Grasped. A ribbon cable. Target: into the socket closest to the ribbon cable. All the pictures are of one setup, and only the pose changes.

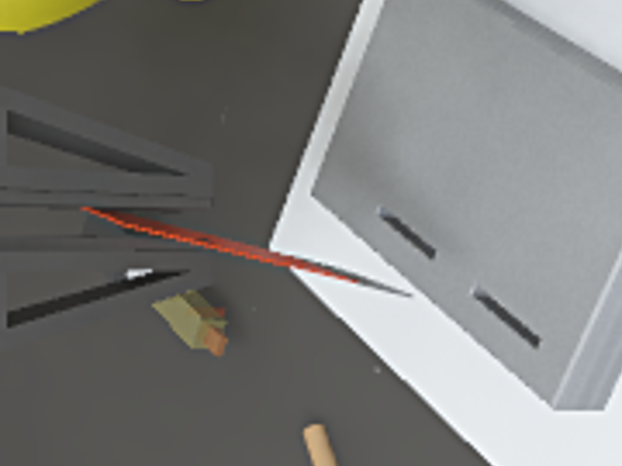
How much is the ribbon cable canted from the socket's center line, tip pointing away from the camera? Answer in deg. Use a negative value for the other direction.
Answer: 3
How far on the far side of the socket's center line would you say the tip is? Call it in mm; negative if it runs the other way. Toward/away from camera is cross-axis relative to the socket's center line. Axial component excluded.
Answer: 2.1
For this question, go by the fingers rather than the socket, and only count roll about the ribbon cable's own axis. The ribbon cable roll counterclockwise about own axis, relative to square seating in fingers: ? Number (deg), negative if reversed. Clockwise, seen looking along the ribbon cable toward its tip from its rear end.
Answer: -14
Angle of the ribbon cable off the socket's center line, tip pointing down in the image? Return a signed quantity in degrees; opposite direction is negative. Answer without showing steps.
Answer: 7
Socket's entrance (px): [504, 316]

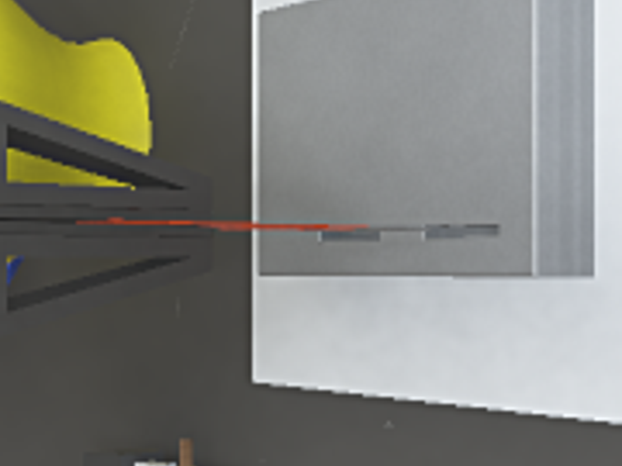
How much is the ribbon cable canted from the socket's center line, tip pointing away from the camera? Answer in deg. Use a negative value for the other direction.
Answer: 0
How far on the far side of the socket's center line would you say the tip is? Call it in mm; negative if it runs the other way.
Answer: 0.0
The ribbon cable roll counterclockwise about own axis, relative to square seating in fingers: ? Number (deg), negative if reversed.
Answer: 0
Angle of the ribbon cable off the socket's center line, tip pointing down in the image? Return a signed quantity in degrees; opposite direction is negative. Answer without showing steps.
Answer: 0
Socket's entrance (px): [459, 231]
